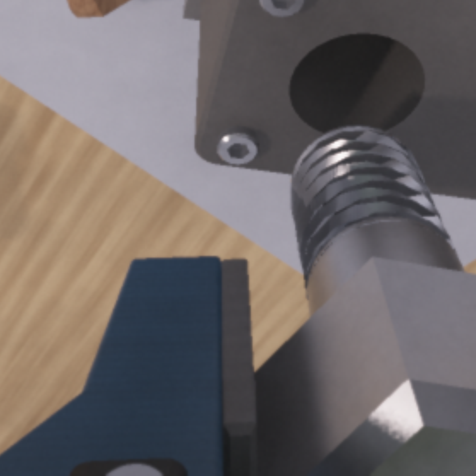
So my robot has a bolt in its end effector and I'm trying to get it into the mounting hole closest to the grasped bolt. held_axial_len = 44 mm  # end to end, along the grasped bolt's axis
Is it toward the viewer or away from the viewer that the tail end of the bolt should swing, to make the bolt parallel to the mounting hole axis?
away

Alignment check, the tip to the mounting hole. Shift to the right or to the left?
right

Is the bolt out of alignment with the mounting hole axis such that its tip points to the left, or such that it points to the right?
left

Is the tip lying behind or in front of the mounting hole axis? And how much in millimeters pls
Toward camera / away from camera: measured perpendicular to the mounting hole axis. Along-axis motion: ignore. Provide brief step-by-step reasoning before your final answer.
Tip at [353, 181], mounting hole at [357, 87]
Gap along the axis ≈ 9.1 mm
Pushed straight in, it lands at [343, 125]
Its miss has a component of 34.5 px away from the viewer
Scale that way ≈ 5.76 px/mm
Offset = 34.5 / 5.76 = 6.0 mm
Final answer: 6.0 mm behind

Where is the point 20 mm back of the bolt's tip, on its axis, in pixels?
[390, 304]

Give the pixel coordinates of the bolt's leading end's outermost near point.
[341, 128]

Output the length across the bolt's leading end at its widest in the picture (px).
120

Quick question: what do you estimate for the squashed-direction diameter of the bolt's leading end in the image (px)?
107

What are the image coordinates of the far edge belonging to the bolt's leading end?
[365, 232]

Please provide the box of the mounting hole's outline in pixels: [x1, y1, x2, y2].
[289, 33, 424, 137]

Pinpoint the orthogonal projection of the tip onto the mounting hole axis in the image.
[369, 142]

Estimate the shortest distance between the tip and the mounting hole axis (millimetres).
6.6
